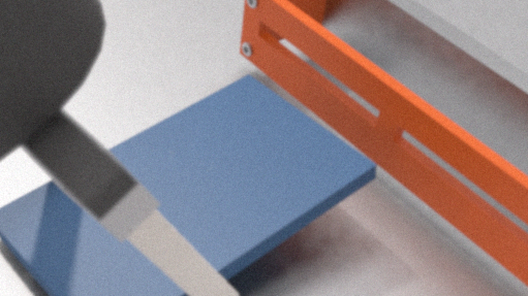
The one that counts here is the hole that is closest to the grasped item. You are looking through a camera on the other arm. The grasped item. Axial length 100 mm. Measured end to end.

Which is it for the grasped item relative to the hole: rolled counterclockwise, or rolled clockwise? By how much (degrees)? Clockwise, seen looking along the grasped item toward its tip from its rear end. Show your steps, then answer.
Across its tip, its midline runs from (249, 80) to (376, 171)
Matched to the hole, that would run from (249, 75) to (376, 176)
So it's rolled about 5° counterclockwise
Final answer: 5 deg counterclockwise

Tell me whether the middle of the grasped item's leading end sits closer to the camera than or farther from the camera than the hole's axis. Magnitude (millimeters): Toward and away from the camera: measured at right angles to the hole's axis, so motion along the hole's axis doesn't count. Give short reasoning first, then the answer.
Tip at (309, 123), hole at (315, 71)
Gap along the axis ≈ 21.2 mm
Pushed straight in, it lands at (354, 103)
Its miss has a component of 23.3 px closer to the camera
Scale that way ≈ 1.72 px/mm
Offset = 23.3 / 1.72 = 13.5 mm
Final answer: 13.5 mm closer

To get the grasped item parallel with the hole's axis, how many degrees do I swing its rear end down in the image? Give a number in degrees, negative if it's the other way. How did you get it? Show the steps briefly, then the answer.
Tip at (309, 123)
50 mm back along its center line: (188, 196)
If it were straight, that would be at (186, 177)
The difference has a component of 18.3 px down in the image
At about 3.28 px/mm, that's 18.3 / 3.28 = 5.6 mm
Its rear end leans asin(5.6 / 50) = 6° that way, so its tip points up in the image
Final answer: -6

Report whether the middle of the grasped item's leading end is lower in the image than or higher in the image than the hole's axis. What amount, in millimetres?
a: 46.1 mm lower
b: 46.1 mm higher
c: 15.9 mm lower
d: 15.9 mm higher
c

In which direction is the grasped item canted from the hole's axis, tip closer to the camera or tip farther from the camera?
Closer
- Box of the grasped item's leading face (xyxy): [248, 73, 376, 177]
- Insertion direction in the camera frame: [0.72, -0.37, 0.59]
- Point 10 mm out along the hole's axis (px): (294, 79)
